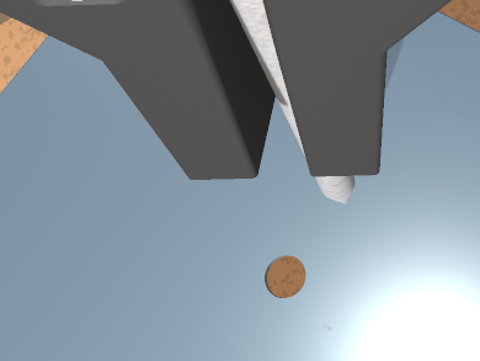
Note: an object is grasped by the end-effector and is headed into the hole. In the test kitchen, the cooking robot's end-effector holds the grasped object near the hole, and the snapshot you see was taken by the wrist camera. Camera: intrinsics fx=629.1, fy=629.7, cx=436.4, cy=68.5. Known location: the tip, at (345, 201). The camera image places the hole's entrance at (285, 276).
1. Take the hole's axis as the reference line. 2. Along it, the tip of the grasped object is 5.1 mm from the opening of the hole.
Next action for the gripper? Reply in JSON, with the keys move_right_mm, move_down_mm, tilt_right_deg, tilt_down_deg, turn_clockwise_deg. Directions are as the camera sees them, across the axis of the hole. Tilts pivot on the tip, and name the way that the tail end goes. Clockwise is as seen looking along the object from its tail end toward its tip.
{"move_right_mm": -9.2, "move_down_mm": 10.8, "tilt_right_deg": 3, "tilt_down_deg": 12, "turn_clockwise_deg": 0}
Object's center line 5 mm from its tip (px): (340, 189)
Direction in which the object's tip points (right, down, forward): [0.02, 0.53, 0.85]
